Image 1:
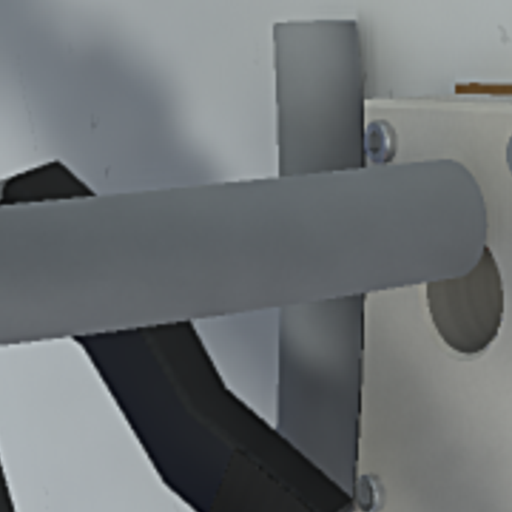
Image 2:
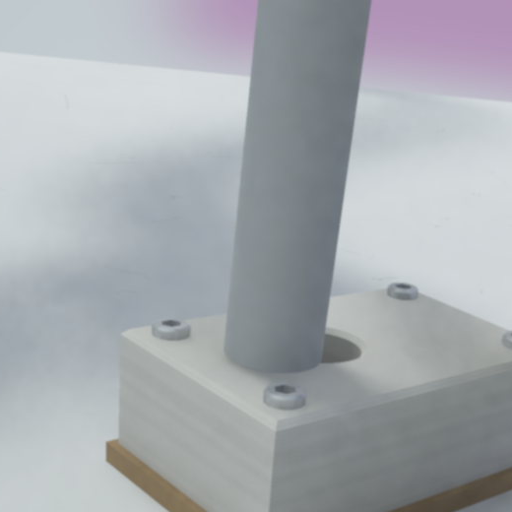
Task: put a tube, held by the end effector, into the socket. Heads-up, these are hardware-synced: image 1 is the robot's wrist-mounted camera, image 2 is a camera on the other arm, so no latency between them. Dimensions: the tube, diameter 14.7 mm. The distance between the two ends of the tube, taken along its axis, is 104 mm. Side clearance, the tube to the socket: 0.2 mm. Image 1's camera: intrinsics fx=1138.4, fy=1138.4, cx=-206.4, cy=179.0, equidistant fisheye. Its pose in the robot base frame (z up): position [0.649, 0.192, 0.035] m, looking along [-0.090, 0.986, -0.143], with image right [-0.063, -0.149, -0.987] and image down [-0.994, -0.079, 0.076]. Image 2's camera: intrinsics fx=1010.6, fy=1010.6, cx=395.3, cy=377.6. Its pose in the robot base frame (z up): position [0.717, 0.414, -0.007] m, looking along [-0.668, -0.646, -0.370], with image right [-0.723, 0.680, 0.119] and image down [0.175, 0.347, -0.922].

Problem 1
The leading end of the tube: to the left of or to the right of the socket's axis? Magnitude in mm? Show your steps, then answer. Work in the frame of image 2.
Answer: Tip at (272, 353), socket at (314, 343)
Gap along the axis ≈ 0.5 mm
Pushed straight in, it lands at (272, 355)
Its miss has a component of 40.6 px to the left
Scale that way ≈ 6.53 px/mm
Offset = 40.6 / 6.53 = 6.2 mm
Answer: left, 6.2 mm

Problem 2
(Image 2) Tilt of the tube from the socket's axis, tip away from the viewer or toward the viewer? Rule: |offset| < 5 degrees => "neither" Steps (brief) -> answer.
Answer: Tip at (272, 353)
30 mm back along its center line: (296, 154)
If it were straight, that would be at (288, 152)
The difference has a component of 0.7 px toward the viewer
At about 1.27 px/mm, that's 0.7 / 1.27 = 0.6 mm
Its back end leans asin(0.6 / 30) = 1° that way, so its tip points away from the viewer
Answer: neither

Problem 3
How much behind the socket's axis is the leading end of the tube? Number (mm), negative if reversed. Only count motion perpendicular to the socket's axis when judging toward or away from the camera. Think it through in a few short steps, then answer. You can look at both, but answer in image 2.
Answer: Image 2: tip at (272, 353), socket at (314, 343)
Image 1: tip at (450, 218), socket at (458, 294)
Let g be the gap along the axis, d the offset away from image 2's camera, and s the offset to the right in image 2
s ≈ -6.2 mm
In image 2 it looks -2.1 mm out along the axis: 0.94 g + 0.35 d + 0.01 s = -2.1
In image 1 it looks -9.4 mm across the axis (down is positive): 0.82 d + 0.57 s = -9.4
Solving: g = 0.5 mm, d = -7.2 mm
Answer: -7.2

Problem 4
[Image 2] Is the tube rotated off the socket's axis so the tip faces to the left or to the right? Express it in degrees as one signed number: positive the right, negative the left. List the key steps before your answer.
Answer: Tip at (272, 353)
30 mm back along its center line: (296, 154)
If it were straight, that would be at (288, 152)
The difference has a component of 8.0 px to the right
At about 7.24 px/mm, that's 8.0 / 7.24 = 1.1 mm
Its back end leans asin(1.1 / 30) = 2° that way, so its tip points to the left
Answer: -2

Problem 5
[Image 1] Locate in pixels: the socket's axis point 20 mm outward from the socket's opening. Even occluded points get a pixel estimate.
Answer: (333, 315)

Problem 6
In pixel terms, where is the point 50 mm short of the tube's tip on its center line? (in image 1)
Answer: (86, 265)

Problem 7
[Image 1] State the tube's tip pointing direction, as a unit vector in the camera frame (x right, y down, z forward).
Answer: [0.99, -0.09, 0.10]

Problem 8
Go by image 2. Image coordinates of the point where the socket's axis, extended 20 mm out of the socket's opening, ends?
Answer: (326, 218)

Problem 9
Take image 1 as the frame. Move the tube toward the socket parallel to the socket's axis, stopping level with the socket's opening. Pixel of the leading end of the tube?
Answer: (452, 218)
